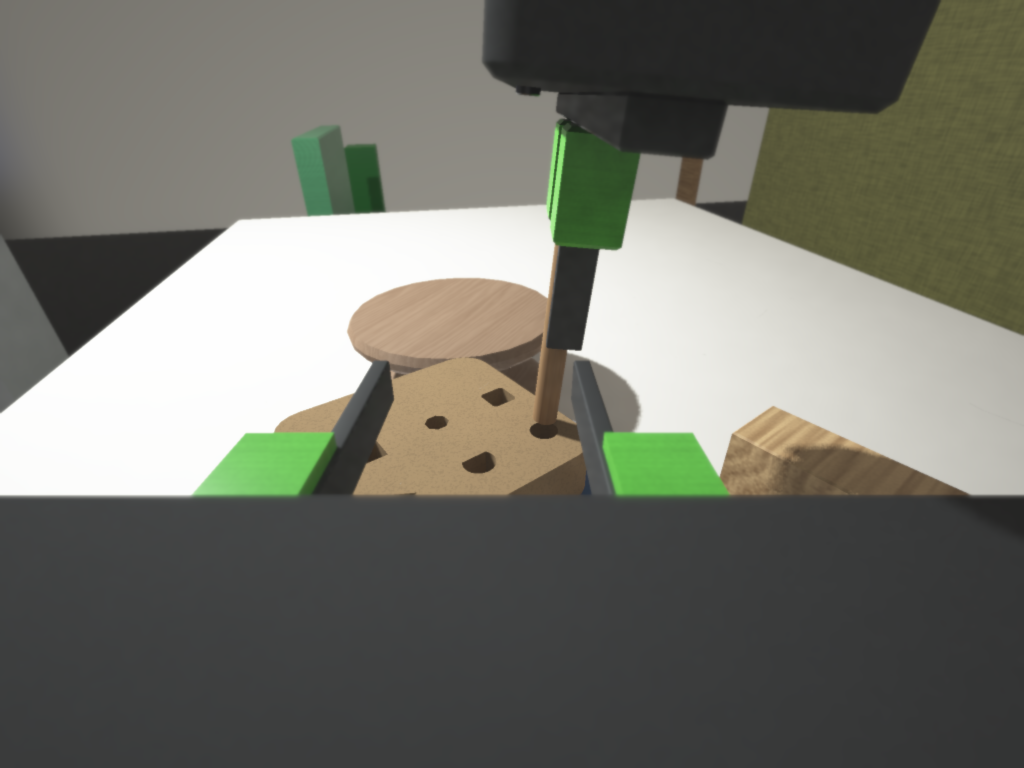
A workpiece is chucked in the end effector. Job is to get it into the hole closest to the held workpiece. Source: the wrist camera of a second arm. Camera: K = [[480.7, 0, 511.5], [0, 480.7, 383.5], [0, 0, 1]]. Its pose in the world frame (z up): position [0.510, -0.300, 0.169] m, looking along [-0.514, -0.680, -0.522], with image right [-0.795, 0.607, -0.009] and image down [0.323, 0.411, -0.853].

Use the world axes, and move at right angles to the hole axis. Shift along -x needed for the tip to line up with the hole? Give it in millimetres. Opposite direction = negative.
-3
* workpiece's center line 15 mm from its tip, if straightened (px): (545, 377)
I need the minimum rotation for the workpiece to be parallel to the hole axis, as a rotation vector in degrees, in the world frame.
[3, 4, 0]
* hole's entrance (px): (543, 430)
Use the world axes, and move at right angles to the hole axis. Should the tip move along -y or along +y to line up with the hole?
+y
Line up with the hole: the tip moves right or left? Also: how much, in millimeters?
0 mm
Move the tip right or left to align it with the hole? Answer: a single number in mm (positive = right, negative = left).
0
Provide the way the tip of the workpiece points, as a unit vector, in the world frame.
[0.07, -0.05, -1.00]
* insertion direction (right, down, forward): [0.01, 0.85, 0.52]
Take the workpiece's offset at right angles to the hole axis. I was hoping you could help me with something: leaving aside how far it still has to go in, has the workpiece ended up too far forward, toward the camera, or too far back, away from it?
back
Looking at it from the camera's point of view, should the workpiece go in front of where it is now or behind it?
front
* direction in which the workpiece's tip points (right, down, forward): [-0.08, 0.85, 0.52]
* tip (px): (544, 417)
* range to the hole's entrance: 15.4 cm
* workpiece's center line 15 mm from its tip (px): (550, 377)
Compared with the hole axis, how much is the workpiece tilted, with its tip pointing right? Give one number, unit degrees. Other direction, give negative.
-5.2
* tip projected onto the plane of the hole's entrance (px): (544, 422)
